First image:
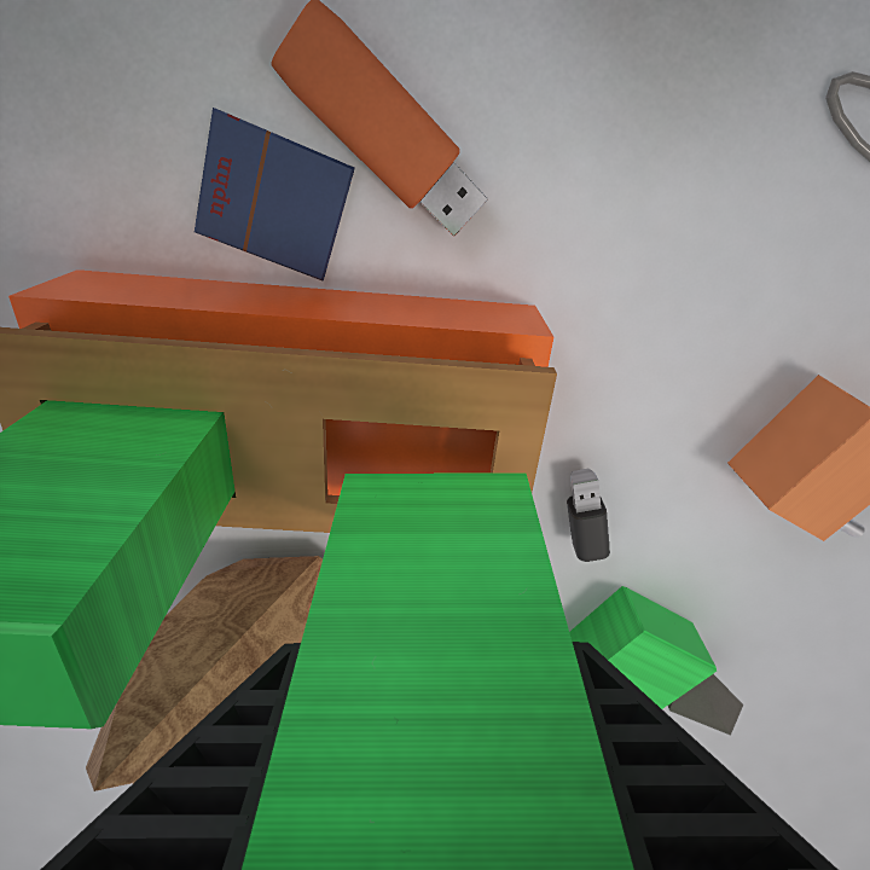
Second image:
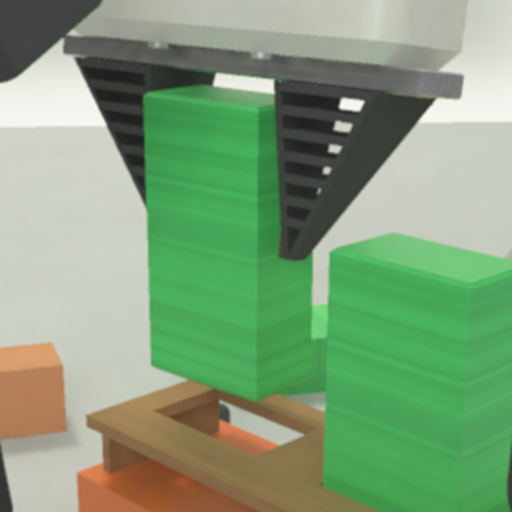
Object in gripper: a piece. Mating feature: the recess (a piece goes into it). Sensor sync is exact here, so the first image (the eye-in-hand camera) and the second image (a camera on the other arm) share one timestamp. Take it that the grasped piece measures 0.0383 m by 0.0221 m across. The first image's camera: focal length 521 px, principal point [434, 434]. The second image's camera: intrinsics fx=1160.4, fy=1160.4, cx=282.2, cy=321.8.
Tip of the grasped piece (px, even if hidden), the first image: [435, 511]
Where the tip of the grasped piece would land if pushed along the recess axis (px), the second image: [230, 407]
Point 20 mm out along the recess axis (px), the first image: [404, 523]
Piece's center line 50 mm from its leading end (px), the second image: [229, 193]
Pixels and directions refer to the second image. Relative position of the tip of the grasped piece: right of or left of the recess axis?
Left
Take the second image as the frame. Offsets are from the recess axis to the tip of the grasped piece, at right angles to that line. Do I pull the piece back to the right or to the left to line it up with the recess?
right
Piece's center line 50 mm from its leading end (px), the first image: [436, 734]
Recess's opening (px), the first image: [408, 468]
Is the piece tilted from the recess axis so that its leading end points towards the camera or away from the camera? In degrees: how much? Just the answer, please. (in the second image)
0.0°
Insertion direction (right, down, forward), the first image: [0.00, -0.50, 0.87]
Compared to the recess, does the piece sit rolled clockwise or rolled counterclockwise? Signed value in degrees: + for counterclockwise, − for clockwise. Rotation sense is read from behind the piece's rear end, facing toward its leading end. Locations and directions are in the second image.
4.7
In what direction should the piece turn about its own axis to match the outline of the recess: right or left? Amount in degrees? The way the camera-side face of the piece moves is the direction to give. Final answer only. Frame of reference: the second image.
Left, 4.7°
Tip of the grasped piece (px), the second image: [229, 374]
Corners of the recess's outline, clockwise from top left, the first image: [322, 418], [499, 430], [486, 513], [325, 503]
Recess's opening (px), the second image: [234, 419]
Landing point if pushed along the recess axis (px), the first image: [435, 486]
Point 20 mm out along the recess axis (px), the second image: [234, 349]
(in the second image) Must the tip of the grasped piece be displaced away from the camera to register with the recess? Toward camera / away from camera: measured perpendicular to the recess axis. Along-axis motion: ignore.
No
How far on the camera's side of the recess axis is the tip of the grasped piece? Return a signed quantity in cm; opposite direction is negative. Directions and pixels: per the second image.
-0.8
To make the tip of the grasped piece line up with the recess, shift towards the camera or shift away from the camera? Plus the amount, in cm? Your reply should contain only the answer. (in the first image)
Towards, 0.5 cm
